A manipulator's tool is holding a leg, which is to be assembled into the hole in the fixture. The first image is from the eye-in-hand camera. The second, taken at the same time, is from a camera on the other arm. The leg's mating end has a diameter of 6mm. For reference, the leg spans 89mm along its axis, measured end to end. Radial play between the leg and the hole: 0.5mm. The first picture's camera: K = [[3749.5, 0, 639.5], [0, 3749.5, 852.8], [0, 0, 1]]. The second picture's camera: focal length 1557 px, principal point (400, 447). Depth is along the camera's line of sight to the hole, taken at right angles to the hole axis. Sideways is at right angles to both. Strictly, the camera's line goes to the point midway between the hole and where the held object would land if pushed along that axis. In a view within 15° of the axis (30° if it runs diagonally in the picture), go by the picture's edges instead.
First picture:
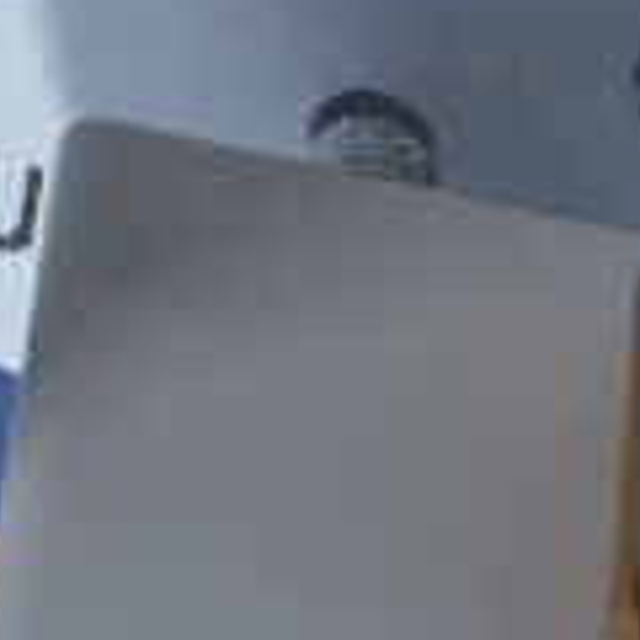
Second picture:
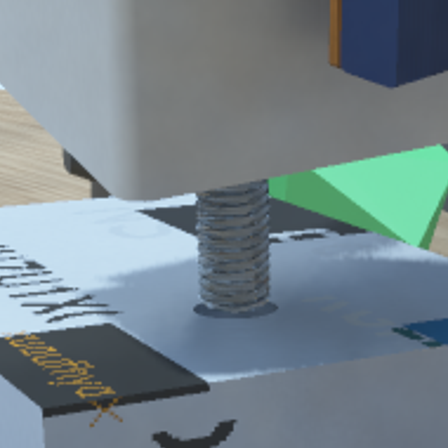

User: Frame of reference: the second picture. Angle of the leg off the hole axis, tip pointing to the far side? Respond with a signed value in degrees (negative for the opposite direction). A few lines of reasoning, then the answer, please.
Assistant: If it were straight, the leg would be seen about 76° from end-on
It's seen about 62° from end-on
Its rear end leans 76 - 62 = 14° to the near side, so its tip points to the far side
=> 14
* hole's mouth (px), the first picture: (374, 149)
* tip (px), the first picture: (368, 160)
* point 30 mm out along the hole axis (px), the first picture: (171, 508)
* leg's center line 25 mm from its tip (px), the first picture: (311, 528)
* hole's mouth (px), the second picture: (235, 308)
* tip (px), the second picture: (234, 296)
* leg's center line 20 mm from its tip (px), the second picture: (228, 60)
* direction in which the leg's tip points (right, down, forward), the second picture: [-0.04, 0.84, 0.55]
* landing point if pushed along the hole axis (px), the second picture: (235, 308)
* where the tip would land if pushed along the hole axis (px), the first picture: (374, 150)
